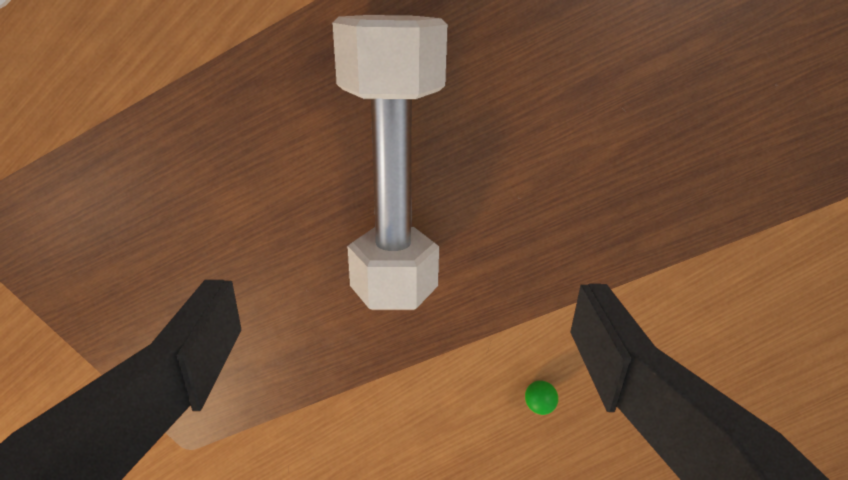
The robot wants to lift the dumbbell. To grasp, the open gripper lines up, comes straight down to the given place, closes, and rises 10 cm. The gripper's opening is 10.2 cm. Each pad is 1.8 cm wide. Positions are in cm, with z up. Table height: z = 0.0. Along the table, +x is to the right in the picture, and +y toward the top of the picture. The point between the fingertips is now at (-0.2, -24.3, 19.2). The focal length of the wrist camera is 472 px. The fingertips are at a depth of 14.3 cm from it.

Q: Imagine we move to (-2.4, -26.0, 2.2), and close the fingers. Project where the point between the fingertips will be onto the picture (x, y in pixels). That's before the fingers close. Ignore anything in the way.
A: (376, 170)

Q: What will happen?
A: It's held firmly, and lifts cleanly.

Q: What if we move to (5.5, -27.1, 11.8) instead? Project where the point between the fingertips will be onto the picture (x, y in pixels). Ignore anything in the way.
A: (531, 260)

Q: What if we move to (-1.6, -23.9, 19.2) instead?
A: (360, 296)

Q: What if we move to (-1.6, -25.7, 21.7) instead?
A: (354, 405)

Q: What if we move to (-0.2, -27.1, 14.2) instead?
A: (410, 290)
